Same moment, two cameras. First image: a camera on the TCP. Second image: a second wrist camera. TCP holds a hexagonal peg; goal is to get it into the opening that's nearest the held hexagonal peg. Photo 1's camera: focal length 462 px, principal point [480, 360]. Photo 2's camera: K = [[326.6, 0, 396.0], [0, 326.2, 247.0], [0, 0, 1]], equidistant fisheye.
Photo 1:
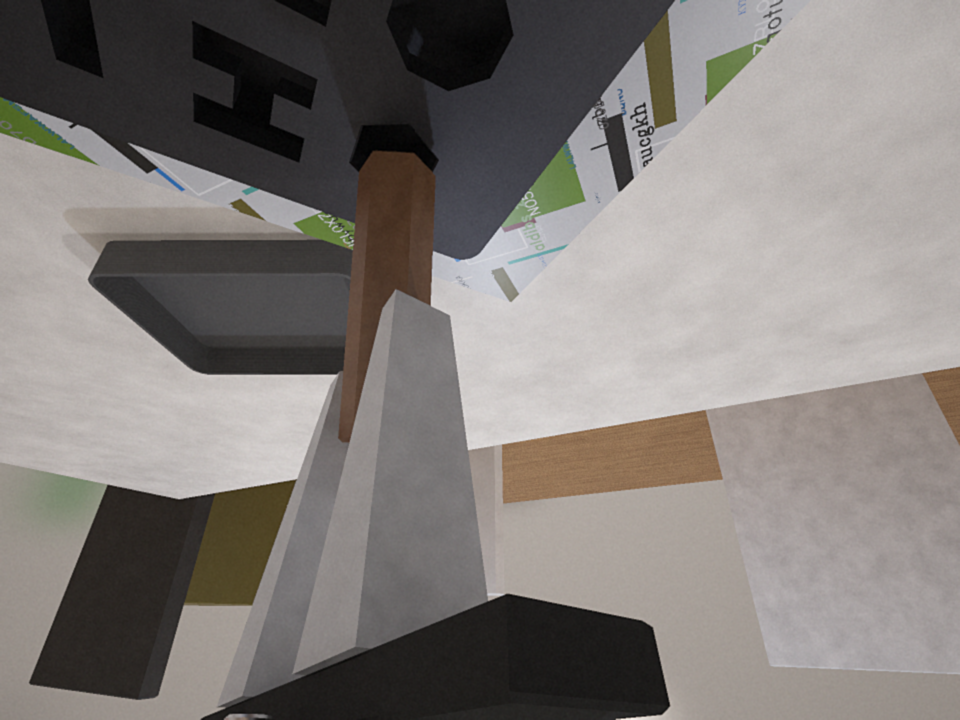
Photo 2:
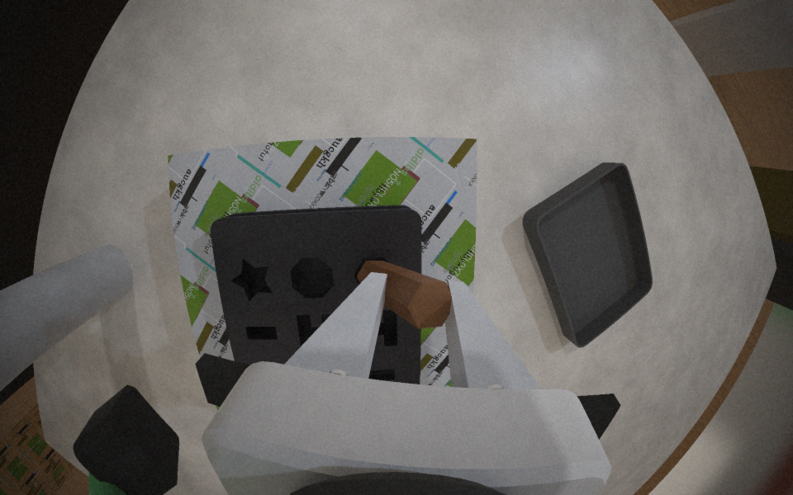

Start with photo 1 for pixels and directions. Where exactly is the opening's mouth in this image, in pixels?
[393, 161]

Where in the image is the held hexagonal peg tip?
[397, 171]

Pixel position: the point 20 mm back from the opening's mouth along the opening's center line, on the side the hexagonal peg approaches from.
[386, 215]

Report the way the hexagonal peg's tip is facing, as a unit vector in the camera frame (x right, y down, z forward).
[0.01, -0.98, 0.22]

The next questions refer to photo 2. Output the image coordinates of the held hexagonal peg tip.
[373, 275]

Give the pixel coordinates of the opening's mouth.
[374, 275]

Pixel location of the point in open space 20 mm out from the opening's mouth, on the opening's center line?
[377, 287]

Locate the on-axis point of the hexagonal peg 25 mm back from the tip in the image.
[389, 284]

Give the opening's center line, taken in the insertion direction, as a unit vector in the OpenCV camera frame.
[-0.13, -0.22, 0.97]

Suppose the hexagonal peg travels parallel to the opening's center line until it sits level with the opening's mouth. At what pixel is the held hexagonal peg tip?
[372, 273]

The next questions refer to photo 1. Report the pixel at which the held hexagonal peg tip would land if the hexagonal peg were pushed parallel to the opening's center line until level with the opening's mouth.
[399, 160]

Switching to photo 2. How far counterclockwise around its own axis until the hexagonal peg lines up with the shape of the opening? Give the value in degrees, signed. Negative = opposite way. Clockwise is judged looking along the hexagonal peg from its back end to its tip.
6

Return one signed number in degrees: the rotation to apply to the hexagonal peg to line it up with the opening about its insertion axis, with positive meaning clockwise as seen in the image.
-6

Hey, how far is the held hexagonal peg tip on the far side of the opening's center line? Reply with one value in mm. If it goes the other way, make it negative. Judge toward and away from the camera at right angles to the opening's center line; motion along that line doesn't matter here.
-1

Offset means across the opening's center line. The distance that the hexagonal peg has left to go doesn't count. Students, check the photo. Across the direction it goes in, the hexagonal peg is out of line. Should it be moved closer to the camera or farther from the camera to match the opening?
Farther

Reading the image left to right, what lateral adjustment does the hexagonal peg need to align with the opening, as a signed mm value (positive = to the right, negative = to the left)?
+1 mm

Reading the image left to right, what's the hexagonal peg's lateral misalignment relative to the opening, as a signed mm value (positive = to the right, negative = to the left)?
-1 mm

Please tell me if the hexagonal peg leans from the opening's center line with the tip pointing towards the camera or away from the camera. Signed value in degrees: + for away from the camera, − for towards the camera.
5

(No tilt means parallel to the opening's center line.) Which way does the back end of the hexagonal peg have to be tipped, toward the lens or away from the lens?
Away from the lens

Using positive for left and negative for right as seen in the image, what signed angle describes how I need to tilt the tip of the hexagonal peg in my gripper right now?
-16°

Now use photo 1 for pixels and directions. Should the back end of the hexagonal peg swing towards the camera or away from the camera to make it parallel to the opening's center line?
Towards

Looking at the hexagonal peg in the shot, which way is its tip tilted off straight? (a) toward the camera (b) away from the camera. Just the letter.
a

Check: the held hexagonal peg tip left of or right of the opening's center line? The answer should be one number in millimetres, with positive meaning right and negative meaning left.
1

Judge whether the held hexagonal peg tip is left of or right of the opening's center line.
Right
